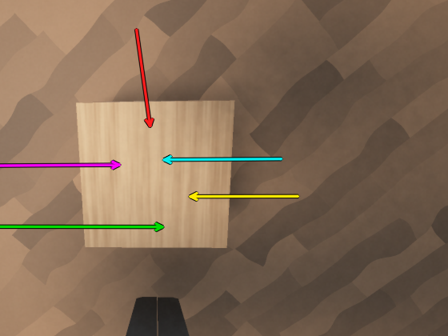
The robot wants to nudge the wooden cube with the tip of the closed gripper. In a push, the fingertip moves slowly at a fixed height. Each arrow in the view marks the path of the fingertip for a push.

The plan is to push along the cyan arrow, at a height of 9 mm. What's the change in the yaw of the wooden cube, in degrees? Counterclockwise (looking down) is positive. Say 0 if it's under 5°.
0
